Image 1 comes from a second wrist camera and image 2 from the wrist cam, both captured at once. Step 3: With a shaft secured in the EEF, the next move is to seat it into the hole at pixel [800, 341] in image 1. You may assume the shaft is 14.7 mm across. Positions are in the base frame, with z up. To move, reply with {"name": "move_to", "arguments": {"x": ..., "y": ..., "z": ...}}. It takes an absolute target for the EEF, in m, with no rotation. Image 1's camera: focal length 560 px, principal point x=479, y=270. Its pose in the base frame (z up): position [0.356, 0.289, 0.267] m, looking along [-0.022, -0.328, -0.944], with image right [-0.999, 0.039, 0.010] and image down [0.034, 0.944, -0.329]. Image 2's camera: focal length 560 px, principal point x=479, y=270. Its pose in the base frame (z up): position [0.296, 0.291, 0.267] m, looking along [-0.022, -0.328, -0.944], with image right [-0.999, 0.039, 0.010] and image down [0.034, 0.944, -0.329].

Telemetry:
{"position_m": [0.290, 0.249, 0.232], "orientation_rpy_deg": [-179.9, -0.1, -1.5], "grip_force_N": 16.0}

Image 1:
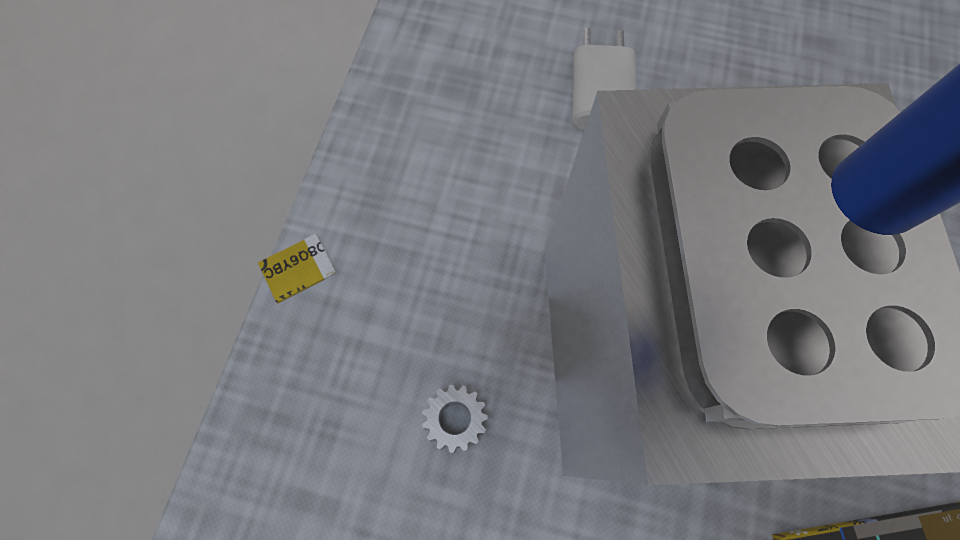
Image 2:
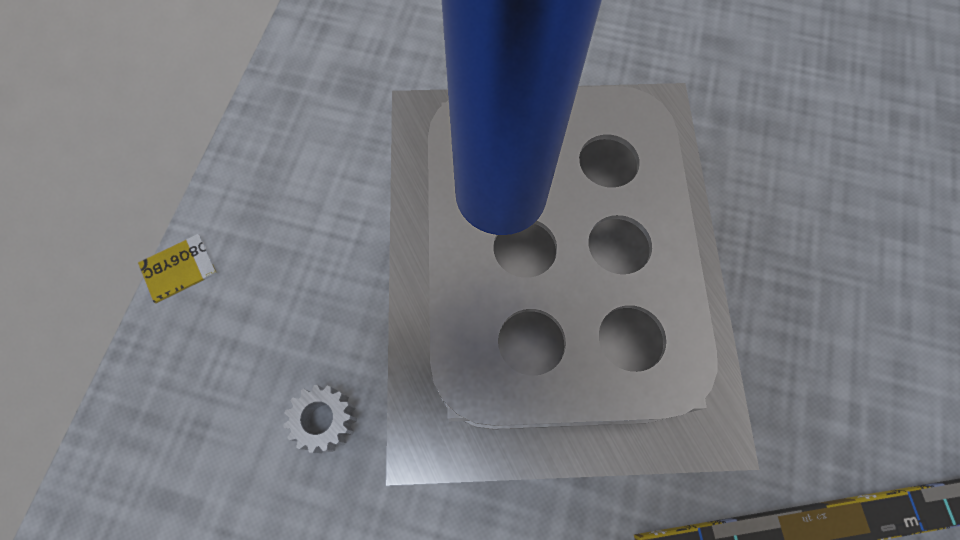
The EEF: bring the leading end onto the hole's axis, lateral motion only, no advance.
{"name": "move_to", "arguments": {"x": 0.282, "y": 0.264, "z": 0.232}}
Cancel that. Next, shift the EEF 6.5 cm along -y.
{"name": "move_to", "arguments": {"x": 0.290, "y": 0.184, "z": 0.232}}
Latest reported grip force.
16.0 N
